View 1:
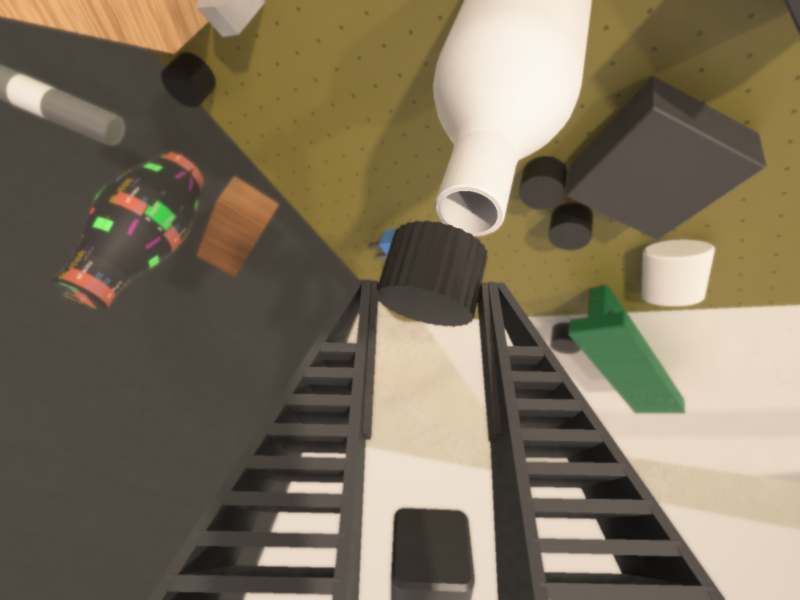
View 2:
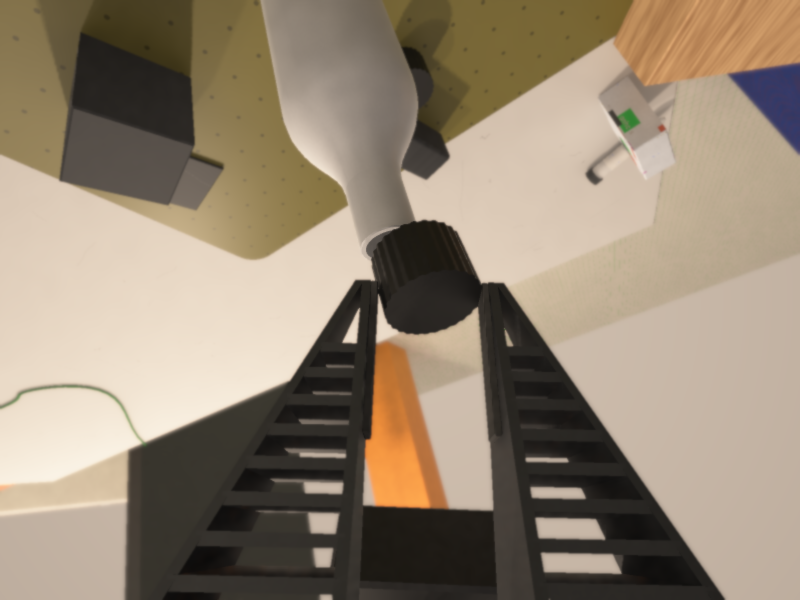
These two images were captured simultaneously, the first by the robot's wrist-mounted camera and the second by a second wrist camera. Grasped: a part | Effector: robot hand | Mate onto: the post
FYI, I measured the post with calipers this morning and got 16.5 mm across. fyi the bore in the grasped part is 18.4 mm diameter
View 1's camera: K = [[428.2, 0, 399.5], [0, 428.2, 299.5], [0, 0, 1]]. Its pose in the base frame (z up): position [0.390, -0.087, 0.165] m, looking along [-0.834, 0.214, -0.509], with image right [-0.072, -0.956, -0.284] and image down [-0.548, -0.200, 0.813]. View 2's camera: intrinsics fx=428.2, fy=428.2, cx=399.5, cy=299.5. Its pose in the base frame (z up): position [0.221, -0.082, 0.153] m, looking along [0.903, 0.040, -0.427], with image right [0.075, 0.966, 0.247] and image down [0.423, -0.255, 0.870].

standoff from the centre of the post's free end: 8 mm
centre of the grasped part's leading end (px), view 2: [416, 255]
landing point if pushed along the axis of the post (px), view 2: [408, 230]
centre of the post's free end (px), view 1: [468, 212]
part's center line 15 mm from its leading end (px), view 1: [424, 304]
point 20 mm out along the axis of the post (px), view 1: [449, 280]
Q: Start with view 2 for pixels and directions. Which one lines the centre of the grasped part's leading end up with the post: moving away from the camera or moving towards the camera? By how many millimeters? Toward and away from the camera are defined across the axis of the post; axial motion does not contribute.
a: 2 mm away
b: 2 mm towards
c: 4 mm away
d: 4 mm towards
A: c
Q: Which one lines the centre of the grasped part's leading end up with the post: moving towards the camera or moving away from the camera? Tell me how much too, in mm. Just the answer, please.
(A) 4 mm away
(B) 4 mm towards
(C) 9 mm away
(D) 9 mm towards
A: A
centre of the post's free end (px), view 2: [391, 245]
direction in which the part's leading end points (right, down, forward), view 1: [0.26, -0.91, 0.33]
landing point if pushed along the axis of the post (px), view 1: [447, 223]
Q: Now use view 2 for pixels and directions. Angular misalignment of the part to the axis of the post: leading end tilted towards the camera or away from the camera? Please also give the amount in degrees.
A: away, 12 degrees
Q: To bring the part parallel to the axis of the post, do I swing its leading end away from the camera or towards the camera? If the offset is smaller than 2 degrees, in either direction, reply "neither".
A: towards
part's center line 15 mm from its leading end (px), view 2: [433, 302]
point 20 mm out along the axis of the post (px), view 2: [410, 312]
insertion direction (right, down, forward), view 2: [-0.25, -0.87, 0.43]
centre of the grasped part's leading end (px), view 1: [439, 247]
